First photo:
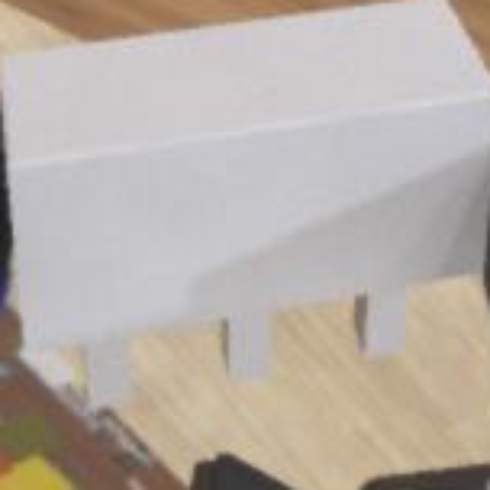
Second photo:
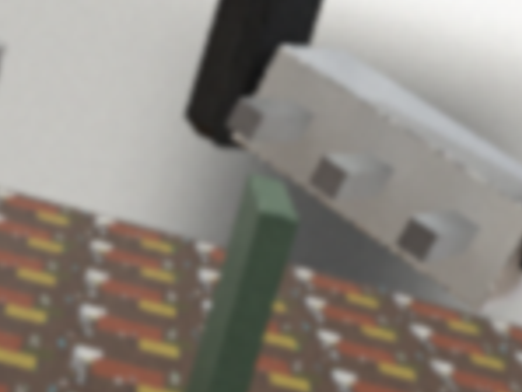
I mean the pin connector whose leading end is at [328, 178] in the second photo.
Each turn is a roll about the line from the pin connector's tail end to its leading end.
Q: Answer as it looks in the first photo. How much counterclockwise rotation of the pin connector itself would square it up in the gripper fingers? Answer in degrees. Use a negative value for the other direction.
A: -13
